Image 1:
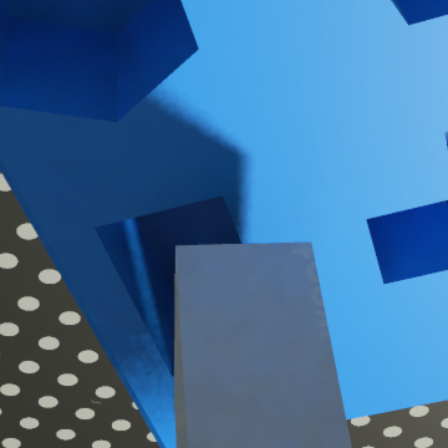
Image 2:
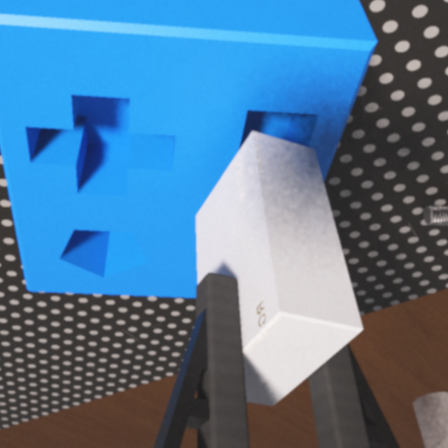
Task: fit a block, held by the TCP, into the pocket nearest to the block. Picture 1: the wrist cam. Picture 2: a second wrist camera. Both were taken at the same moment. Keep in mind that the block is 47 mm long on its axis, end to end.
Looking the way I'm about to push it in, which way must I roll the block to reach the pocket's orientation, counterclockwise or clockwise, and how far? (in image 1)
Counterclockwise, 17°.
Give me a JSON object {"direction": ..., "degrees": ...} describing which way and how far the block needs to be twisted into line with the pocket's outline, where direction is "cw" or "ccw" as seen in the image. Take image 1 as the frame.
{"direction": "ccw", "degrees": 17}
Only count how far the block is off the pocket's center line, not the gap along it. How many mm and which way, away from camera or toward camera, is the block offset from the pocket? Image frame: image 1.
2.0 mm toward the camera.
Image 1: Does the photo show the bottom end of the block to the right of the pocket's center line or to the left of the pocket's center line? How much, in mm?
5.6 mm right
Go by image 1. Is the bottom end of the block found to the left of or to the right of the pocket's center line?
right
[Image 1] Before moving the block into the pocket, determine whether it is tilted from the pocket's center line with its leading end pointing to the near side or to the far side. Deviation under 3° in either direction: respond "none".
none
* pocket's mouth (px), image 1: [195, 294]
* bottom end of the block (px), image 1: [236, 324]
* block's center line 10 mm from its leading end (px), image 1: [243, 385]
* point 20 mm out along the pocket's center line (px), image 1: [204, 408]
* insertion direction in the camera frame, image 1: [-0.01, -0.64, 0.77]
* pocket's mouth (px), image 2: [270, 159]
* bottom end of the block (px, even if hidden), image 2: [251, 182]
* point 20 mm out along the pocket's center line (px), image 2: [279, 220]
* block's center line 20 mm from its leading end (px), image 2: [260, 247]
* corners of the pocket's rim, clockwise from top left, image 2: [247, 110], [318, 114], [290, 201], [228, 198]
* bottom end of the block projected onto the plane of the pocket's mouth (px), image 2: [249, 160]
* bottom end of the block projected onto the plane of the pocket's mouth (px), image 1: [231, 282]
